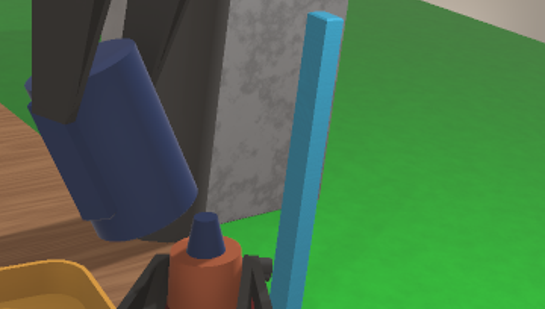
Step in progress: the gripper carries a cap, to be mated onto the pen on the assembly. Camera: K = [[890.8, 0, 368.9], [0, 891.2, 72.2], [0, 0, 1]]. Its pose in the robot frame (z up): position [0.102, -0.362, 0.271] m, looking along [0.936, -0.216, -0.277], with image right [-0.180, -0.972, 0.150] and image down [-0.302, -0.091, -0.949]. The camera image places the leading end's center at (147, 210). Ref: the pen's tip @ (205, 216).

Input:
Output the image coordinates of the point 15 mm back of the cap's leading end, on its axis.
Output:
(116, 142)

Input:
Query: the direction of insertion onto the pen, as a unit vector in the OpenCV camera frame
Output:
[-0.05, 0.96, 0.27]

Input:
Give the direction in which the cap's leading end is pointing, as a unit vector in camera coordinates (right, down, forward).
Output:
[0.29, 0.88, 0.37]

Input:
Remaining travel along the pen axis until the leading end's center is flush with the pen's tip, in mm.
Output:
4 mm

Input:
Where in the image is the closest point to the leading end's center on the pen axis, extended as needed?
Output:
(205, 196)

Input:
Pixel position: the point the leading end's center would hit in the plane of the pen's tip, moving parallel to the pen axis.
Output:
(148, 230)

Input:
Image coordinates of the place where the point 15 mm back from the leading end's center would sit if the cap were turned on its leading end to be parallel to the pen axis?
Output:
(146, 135)

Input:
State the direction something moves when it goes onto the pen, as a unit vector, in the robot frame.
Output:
[-0.03, -0.10, -0.99]

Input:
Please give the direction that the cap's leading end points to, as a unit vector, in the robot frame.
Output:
[0.03, -0.44, -0.90]

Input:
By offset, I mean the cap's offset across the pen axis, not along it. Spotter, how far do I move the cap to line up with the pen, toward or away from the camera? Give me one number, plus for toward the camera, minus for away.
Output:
-5 mm

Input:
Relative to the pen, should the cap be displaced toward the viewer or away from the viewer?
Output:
Away from the viewer

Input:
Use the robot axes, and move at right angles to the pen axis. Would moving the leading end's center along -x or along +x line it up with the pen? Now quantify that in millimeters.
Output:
5 mm +x

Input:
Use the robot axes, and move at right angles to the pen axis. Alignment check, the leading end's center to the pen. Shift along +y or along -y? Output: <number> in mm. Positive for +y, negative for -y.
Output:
-11

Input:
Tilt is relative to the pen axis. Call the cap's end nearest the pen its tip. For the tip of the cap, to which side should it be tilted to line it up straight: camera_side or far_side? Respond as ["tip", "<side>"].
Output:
["tip", "camera_side"]

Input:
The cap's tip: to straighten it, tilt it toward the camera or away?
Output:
Toward, by 3°.

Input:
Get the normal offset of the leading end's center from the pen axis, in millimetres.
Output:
12
